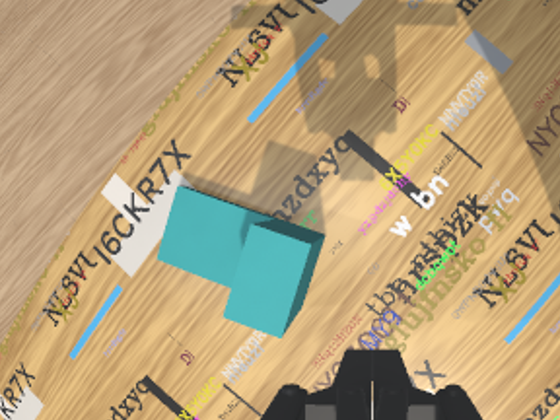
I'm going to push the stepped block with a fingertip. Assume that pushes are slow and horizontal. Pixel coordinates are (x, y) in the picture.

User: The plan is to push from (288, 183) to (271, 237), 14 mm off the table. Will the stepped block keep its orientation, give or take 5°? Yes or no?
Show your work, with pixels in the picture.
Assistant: In the picture, it goes mostly down.
The center of mass is at (259, 261). Projected to the push's height, it's at (264, 258).
The push's line passes through the center of mass.
Pushing down, through the center of mass, slides it with almost no turn.
Answer: Yes
